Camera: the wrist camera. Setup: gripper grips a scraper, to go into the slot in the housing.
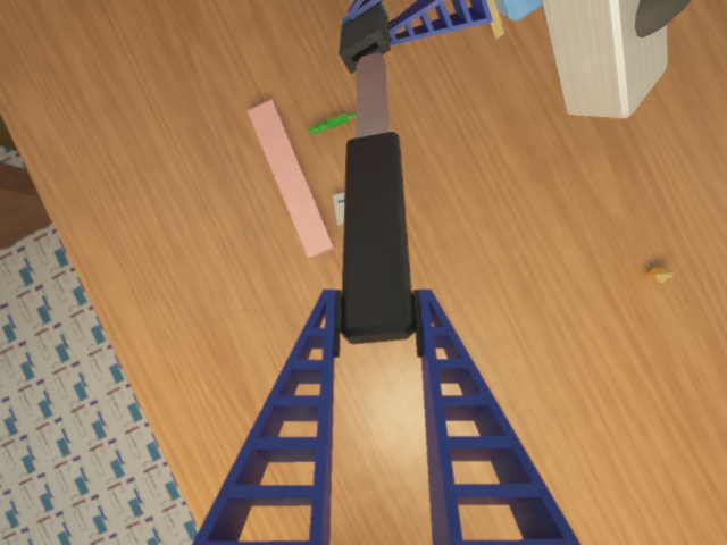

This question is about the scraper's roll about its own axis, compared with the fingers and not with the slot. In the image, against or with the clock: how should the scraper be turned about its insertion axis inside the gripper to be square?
with the clock

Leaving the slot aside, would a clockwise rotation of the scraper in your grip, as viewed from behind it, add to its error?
No

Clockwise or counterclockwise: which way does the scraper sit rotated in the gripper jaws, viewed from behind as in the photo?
Counterclockwise

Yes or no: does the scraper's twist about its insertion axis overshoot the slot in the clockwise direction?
Yes

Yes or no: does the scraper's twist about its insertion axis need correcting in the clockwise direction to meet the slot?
No

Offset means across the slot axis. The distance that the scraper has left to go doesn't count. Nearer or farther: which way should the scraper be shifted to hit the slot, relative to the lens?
Farther

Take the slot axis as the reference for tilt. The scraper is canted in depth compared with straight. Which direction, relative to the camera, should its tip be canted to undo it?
Away from the camera

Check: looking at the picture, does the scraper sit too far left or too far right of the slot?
Too far right

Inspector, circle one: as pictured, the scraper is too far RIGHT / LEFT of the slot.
Right
